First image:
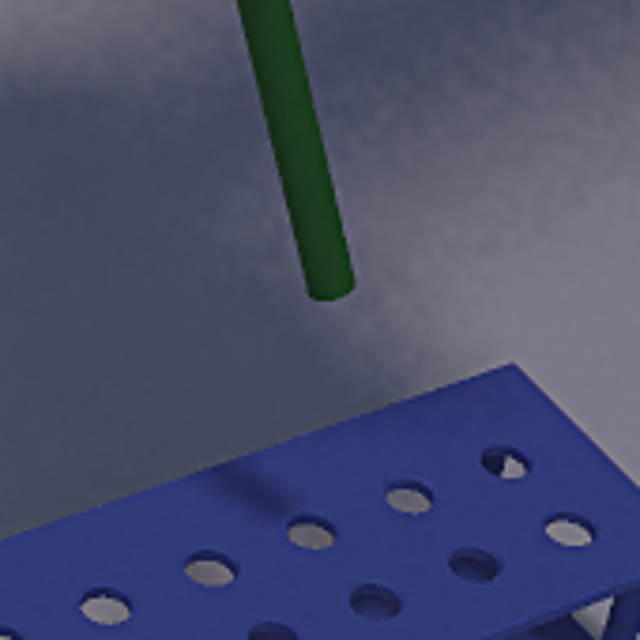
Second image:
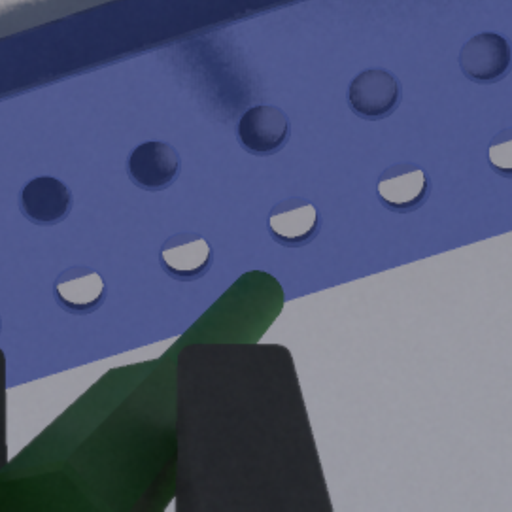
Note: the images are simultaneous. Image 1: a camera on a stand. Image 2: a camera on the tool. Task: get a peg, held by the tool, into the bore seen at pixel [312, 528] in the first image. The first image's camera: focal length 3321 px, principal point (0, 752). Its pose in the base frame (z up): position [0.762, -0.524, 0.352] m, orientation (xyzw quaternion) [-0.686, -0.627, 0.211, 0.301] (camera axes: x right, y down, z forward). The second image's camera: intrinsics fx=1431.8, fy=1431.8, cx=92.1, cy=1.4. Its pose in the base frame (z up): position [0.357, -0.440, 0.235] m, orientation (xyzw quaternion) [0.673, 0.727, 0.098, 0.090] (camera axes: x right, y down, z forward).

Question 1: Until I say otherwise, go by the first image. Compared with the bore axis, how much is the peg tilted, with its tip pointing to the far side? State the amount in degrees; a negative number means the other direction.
-5
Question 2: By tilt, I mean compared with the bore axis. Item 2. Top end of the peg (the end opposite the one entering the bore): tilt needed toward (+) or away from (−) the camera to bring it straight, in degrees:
5°
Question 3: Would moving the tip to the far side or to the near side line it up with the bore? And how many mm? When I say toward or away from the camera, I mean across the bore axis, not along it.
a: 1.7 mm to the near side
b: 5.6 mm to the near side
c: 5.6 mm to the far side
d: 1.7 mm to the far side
c
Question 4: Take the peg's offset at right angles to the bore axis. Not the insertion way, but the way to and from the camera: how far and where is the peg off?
5.6 mm too close to the camera
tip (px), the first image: (331, 288)
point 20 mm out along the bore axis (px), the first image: (334, 422)
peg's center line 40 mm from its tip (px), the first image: (266, 12)
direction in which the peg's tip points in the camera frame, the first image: [0.26, 0.77, 0.59]
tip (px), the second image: (257, 297)
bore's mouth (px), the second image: (263, 129)
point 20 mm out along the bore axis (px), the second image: (280, 181)
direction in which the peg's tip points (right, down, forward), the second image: [0.31, -0.03, 0.95]
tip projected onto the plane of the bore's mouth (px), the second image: (222, 152)
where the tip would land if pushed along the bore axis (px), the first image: (278, 548)
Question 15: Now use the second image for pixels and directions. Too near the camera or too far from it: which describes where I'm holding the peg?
Too far from it.
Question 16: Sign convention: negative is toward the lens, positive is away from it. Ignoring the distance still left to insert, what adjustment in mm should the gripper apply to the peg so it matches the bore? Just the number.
-1.7
